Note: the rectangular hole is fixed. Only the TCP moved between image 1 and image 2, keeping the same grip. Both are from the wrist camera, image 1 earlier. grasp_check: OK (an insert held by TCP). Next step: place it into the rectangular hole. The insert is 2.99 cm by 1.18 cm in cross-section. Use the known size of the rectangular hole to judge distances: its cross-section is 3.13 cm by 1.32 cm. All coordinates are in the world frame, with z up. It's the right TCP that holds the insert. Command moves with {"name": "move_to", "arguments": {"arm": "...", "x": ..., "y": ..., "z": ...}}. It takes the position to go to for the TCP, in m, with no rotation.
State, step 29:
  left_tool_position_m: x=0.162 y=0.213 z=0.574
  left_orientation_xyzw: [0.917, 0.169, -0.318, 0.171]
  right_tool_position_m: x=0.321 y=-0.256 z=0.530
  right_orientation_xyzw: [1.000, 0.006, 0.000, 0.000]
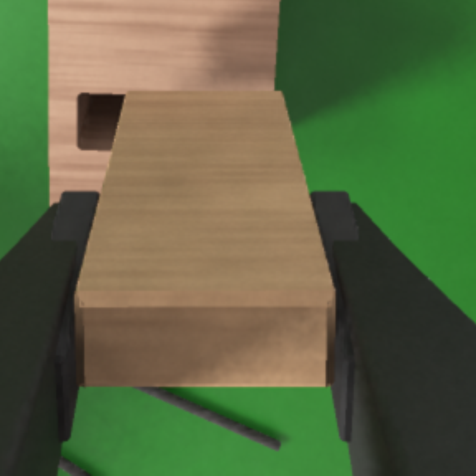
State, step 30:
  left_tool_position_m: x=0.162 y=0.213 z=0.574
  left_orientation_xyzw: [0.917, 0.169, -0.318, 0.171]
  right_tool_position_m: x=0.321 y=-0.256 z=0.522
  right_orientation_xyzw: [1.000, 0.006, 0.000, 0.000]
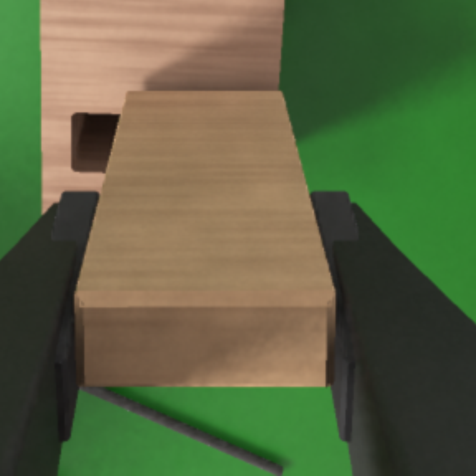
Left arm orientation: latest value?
[0.917, 0.169, -0.318, 0.171]

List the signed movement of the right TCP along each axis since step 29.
x=0.000 y=0.000 z=-0.008
